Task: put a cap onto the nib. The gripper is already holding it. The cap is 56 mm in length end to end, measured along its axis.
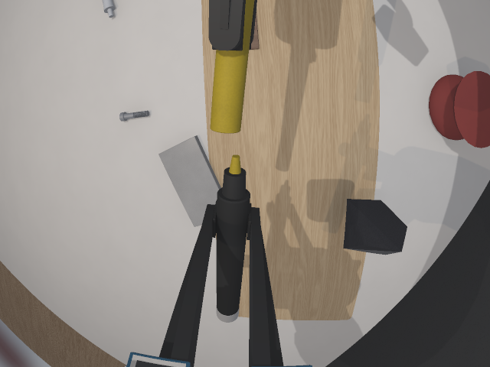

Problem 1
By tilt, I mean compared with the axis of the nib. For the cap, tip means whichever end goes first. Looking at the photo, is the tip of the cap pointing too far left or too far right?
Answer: It's pointing too far left.
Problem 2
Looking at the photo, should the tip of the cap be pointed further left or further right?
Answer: It should be pointed further right.
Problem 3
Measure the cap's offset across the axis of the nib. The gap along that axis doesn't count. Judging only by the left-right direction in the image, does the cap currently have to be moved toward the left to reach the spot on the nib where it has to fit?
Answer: No
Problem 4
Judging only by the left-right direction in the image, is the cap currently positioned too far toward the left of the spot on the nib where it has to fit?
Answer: Yes
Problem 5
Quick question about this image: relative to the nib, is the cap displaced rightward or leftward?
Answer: It's displaced leftward.
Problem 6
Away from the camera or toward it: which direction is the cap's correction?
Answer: Toward the camera.
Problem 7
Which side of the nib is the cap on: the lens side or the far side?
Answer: the far side
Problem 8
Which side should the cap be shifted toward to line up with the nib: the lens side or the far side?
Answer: the lens side
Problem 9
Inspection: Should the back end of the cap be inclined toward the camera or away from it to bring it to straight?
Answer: The back end should be inclined 4° toward the camera.
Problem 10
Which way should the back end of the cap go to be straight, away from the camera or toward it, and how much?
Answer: Toward the camera, 4 degrees.
